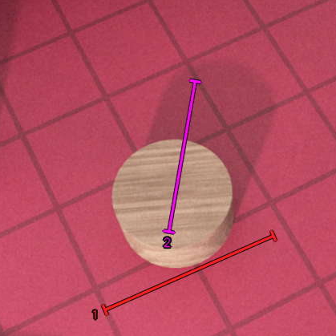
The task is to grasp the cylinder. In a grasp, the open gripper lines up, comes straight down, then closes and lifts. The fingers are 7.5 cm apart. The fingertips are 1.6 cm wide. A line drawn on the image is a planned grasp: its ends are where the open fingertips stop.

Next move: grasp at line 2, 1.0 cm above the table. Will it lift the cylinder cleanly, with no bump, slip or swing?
No
